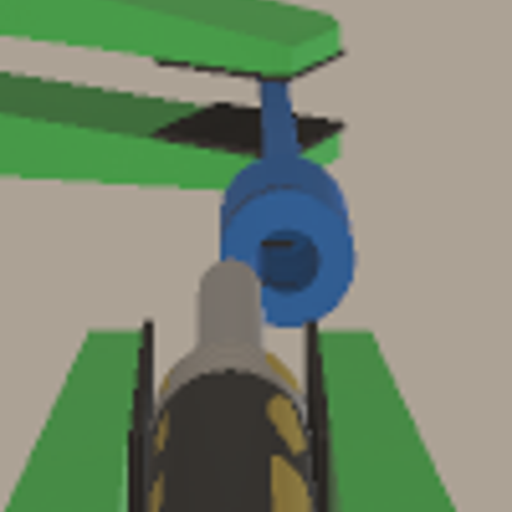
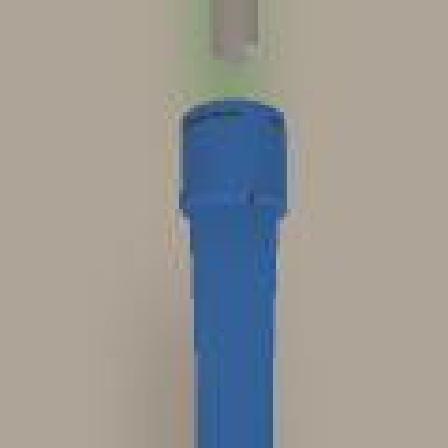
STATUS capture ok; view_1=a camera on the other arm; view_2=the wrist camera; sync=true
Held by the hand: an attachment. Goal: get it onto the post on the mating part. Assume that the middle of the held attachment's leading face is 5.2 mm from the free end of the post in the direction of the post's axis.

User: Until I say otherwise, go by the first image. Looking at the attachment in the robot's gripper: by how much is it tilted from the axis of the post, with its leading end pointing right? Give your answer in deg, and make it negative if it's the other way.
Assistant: 0
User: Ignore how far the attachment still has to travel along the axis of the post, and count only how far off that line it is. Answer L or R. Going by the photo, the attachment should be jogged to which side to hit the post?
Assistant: L
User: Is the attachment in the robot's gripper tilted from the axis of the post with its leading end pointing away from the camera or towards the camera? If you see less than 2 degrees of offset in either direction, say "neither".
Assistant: neither
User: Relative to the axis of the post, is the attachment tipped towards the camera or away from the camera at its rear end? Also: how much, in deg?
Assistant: towards, 1 degree
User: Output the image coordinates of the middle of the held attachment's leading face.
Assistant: (287, 261)
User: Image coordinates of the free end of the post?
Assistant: (229, 286)
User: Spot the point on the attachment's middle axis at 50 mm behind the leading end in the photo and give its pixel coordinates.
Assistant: (274, 95)
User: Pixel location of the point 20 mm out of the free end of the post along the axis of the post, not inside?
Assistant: (229, 205)
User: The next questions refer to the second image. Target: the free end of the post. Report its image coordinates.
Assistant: (235, 59)
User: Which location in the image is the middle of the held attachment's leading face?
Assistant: (233, 120)
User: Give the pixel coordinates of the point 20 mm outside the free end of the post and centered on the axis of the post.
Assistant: (237, 232)
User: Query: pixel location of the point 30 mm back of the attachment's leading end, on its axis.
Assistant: (234, 394)
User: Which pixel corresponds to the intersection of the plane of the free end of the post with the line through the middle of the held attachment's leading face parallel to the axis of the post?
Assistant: (233, 78)
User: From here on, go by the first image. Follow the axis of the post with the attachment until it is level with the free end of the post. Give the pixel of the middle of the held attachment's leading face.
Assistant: (289, 284)
